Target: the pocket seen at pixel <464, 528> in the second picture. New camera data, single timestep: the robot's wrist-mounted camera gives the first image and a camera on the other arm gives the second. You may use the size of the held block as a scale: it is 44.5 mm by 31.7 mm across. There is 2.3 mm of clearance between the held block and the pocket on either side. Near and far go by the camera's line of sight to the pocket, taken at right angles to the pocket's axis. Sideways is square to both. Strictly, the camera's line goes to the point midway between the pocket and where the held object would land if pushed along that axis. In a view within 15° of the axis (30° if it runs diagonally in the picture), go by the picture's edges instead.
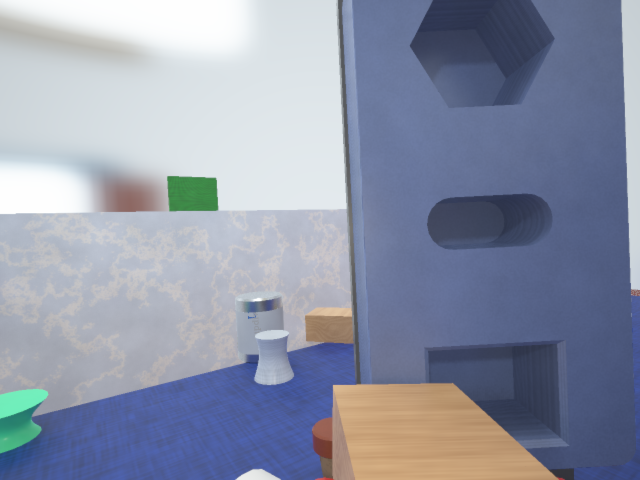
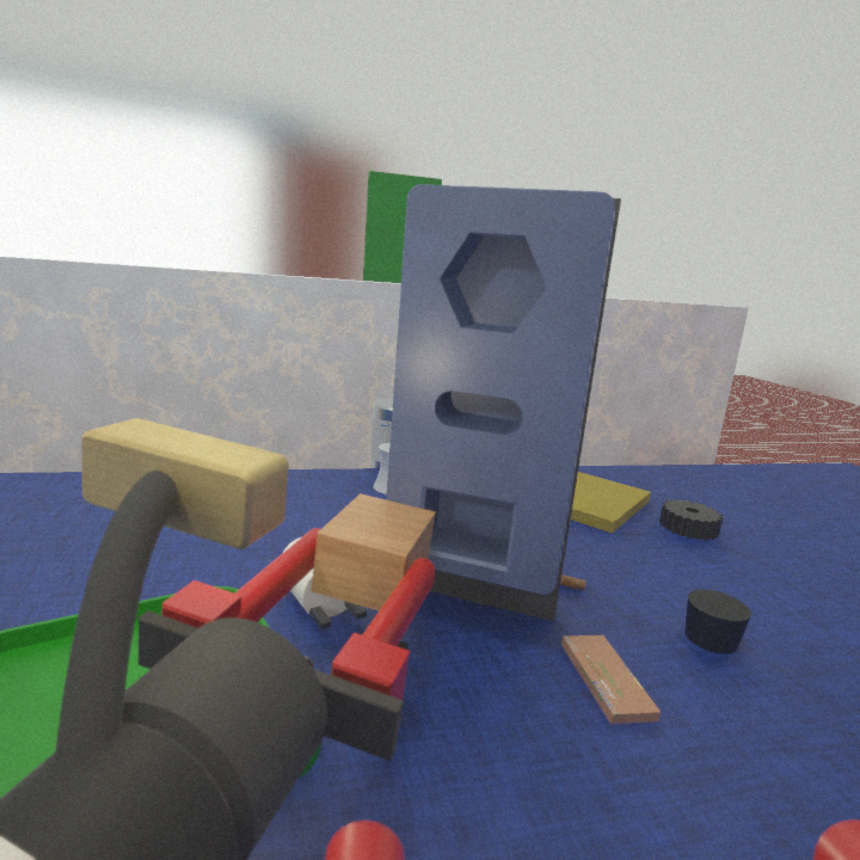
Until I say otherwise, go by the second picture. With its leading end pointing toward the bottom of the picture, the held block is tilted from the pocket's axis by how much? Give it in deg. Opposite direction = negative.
1
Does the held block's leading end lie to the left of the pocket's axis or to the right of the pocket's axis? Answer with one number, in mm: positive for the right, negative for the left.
-40.6
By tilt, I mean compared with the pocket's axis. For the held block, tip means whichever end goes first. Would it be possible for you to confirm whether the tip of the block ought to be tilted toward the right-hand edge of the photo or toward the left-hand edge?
It ought to be tilted toward the right-hand edge.
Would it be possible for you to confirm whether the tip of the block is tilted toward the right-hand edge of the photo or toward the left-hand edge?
It is tilted toward the left-hand edge.
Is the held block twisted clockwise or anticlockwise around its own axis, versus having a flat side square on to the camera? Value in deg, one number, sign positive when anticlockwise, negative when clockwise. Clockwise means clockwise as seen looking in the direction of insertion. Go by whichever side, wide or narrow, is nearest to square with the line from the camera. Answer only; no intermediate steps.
28
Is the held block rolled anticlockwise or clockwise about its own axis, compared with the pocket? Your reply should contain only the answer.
clockwise
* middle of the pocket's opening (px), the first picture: x=497, y=397
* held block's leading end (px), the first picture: x=393, y=427
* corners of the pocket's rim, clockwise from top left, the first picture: x=429, y=352, x=560, y=345, x=564, y=441, x=434, y=448
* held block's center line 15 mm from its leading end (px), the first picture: x=405, y=450
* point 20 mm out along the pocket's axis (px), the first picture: x=528, y=425
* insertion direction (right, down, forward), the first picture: [-0.01, -0.02, 1.00]
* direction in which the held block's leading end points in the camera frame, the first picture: [-0.06, 0.01, 1.00]
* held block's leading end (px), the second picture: x=393, y=528
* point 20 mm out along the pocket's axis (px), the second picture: x=455, y=543
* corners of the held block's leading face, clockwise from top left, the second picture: x=360, y=493, x=435, y=511, x=427, y=563, x=353, y=544
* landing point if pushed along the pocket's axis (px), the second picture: x=395, y=526
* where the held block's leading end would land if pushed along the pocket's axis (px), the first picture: x=391, y=423
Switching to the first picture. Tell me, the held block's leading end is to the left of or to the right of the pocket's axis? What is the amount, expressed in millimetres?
37.8 mm left
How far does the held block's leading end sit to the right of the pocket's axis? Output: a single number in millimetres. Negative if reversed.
-37.8
